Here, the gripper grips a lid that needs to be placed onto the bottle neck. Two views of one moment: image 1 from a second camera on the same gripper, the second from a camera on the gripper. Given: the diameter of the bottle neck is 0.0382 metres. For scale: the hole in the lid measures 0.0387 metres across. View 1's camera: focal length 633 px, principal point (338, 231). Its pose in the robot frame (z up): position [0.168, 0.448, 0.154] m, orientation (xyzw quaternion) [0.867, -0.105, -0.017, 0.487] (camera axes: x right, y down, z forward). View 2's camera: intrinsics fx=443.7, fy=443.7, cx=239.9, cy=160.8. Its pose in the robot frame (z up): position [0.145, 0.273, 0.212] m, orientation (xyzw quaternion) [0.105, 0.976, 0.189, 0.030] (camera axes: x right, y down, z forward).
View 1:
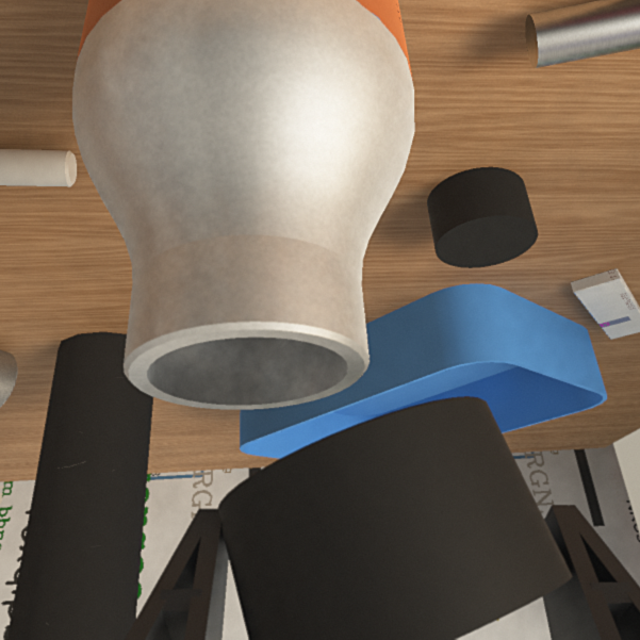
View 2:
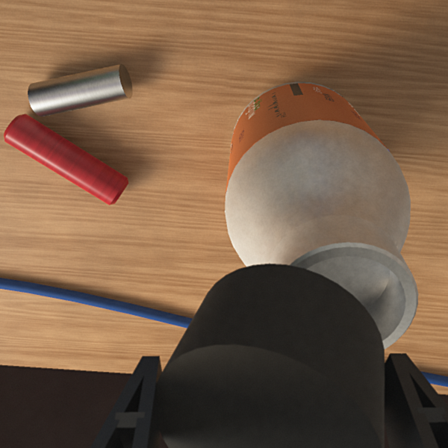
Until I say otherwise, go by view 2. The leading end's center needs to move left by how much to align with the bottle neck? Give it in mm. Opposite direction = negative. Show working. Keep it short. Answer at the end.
Leading end at (286, 342), bottle neck at (344, 307)
Gap along the axis ≈ 13.6 mm
Pushed straight on, it lands at (282, 302)
Its miss has a component of 59.3 px left
Scale that way ≈ 3.91 px/mm
Offset = 59.3 / 3.91 = 15.2 mm
So: -15.2
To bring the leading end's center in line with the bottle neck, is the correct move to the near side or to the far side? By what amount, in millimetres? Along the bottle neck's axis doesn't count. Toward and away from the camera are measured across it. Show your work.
View 2: leading end at (286, 342), bottle neck at (344, 307)
View 1: leading end at (356, 459), bottle neck at (249, 375)
Let g be the gap along the axis, d the offset away from view 2's camera, and s the offset to the right in view 2
s ≈ -15.2 mm
In view 2 it looks 4.4 mm out along the axis: 0.66 g + 0.74 d + 0.07 s = 4.4
In view 1 it looks 12.8 mm out along the axis: 0.94 g - 0.31 d + 0.1 s = 12.8
Solving: g = 13.7 mm, d = -4.8 mm
So: 4.8 mm to the far side
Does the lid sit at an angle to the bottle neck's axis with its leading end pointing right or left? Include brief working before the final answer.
Leading end at (286, 342)
20 mm back along its center line: (265, 419)
If it were straight, that would be at (295, 423)
The difference has a component of 28.5 px left
At about 5.31 px/mm, that's 28.5 / 5.31 = 5.4 mm
Its tail end leans asin(5.4 / 20) = 16° that way, so its leading end points right
So: right
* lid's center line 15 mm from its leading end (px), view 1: (395, 565)
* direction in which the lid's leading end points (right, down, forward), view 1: [-0.34, -0.80, 0.49]
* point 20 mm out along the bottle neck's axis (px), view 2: (362, 370)
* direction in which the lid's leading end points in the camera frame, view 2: [0.29, -0.36, 0.89]
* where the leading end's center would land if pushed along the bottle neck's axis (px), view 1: (349, 372)
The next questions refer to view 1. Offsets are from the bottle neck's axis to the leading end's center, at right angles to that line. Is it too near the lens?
No
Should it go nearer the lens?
Yes
